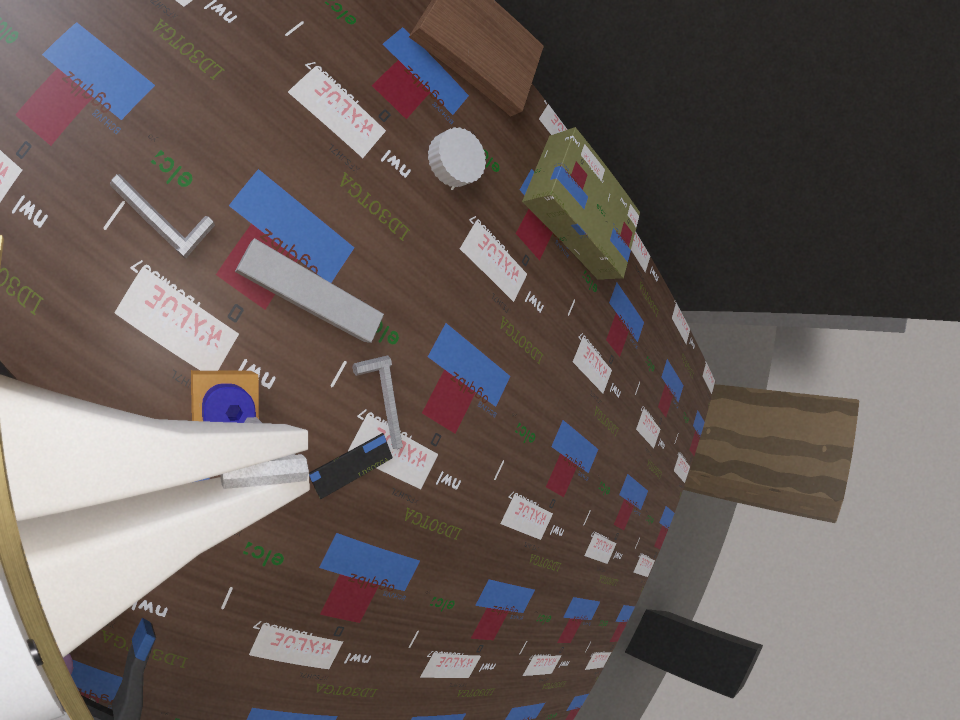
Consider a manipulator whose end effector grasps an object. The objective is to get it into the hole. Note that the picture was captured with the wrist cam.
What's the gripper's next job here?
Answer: Shift the object 1.3 mm left and 2.2 mm down in the image. Then push it straight in.
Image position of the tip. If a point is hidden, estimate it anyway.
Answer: (251, 425)
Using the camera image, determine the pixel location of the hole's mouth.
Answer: (234, 413)
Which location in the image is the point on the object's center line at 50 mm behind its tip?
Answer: (284, 461)
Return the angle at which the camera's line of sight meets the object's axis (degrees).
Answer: 16°
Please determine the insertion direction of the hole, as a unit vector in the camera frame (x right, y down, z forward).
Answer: [-0.64, -0.06, 0.77]
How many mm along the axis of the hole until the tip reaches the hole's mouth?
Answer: Unclear when looking along the axis: about 21 to 44 mm. A side view would settle it.
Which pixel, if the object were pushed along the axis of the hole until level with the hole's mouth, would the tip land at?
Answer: (236, 408)
